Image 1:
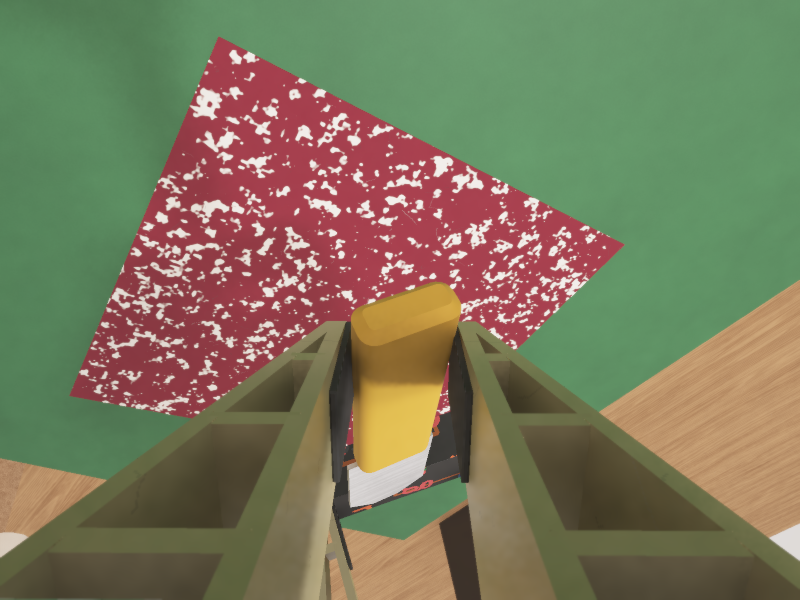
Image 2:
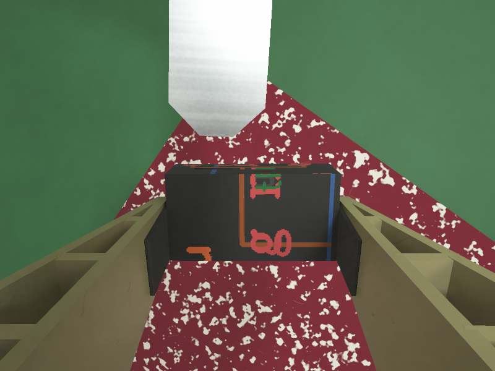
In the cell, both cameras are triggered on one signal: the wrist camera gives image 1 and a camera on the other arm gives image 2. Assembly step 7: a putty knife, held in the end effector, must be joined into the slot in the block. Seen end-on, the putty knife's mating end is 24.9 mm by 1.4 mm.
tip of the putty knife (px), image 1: (385, 497)
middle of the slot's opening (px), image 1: (381, 458)
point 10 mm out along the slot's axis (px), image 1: (381, 448)
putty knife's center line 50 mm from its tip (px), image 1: (392, 437)
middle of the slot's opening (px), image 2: (234, 168)
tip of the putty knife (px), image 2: (216, 136)
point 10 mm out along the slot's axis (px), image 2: (234, 137)
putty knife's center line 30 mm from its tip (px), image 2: (220, 14)
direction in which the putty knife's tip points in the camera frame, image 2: [-0.06, 0.97, 0.24]
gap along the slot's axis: 12.1 mm
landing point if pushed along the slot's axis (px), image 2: (217, 180)
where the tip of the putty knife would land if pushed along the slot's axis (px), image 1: (386, 507)

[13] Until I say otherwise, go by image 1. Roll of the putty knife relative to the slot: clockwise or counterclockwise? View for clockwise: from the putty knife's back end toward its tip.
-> counterclockwise

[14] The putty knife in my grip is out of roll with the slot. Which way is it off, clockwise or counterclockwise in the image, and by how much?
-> Counterclockwise, by 6°.

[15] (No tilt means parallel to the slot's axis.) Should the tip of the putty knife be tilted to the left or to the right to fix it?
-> The tip should be tilted to the right.

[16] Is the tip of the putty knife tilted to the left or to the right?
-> The tip is tilted to the left.

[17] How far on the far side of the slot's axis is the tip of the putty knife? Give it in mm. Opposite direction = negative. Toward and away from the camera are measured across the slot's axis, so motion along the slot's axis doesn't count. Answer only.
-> -17.2

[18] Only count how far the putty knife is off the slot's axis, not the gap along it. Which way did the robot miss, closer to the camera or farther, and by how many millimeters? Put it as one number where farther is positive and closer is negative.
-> -17.2 mm

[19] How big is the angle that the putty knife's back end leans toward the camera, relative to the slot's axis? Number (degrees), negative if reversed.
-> -1

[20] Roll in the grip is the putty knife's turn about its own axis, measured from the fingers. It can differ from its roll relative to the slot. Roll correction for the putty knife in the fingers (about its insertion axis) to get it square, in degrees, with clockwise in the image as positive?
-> 25°

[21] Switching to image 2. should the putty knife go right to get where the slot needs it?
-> yes

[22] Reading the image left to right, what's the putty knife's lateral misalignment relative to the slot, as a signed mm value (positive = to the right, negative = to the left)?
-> -5.1 mm

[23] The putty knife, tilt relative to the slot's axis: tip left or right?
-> left
